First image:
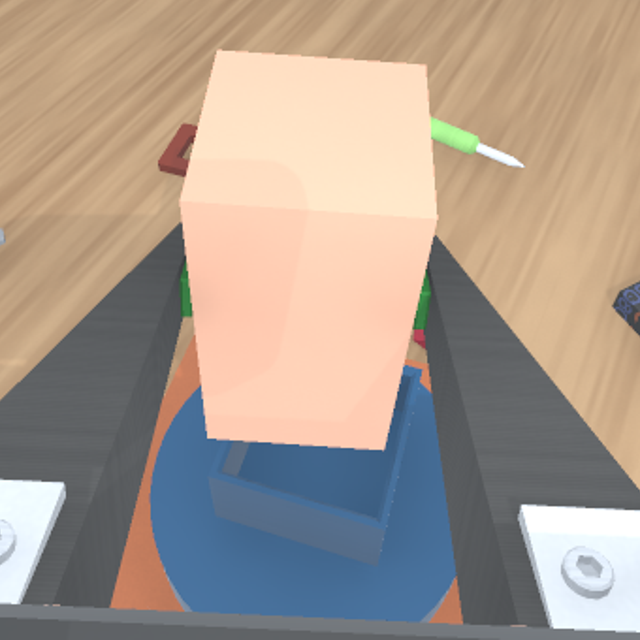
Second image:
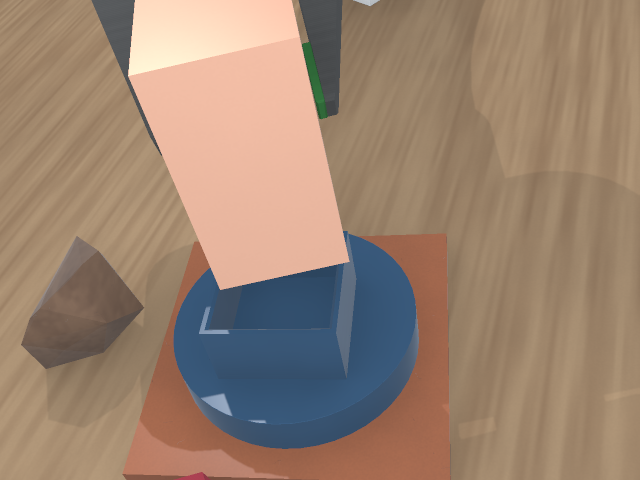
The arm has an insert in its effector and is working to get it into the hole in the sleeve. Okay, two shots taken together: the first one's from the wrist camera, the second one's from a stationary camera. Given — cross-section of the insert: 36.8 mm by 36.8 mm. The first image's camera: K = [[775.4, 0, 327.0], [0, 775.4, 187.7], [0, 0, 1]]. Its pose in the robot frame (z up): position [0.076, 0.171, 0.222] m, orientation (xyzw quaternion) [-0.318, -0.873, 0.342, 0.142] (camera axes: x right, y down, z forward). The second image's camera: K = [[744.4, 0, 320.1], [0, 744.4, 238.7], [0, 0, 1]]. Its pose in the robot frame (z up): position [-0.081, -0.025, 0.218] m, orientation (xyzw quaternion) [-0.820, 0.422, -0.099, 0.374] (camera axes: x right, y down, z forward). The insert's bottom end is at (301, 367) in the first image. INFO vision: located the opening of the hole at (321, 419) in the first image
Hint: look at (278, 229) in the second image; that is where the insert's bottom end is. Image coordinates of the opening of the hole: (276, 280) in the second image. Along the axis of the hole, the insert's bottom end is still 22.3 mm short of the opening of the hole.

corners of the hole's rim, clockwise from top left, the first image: (273, 337), (411, 374), (377, 516), (221, 469)
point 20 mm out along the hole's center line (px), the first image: (323, 378)
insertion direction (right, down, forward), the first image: [-0.03, 0.69, 0.73]
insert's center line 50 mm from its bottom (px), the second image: (235, 90)
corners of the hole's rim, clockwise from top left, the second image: (231, 239), (339, 236), (328, 326), (207, 327)
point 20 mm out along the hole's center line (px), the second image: (263, 236)
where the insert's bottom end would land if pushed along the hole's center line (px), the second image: (292, 279)
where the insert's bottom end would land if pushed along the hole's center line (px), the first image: (301, 414)
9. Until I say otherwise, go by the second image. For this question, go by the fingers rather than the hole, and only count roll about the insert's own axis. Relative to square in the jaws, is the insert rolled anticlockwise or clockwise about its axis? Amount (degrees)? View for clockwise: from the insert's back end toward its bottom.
clockwise, 1 deg
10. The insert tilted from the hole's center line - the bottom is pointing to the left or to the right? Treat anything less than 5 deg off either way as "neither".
neither
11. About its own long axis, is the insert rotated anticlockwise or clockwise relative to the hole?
anticlockwise
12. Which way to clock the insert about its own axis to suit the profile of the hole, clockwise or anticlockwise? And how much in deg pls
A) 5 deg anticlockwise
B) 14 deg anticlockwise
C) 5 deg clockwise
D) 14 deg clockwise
D
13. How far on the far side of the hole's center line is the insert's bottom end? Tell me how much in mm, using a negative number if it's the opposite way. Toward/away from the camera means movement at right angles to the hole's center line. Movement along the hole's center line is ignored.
-1.6
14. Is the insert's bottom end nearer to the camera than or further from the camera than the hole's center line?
nearer
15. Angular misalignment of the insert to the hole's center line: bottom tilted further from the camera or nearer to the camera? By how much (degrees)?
further, 1 deg
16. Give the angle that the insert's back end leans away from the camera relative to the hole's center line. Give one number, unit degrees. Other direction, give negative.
-1
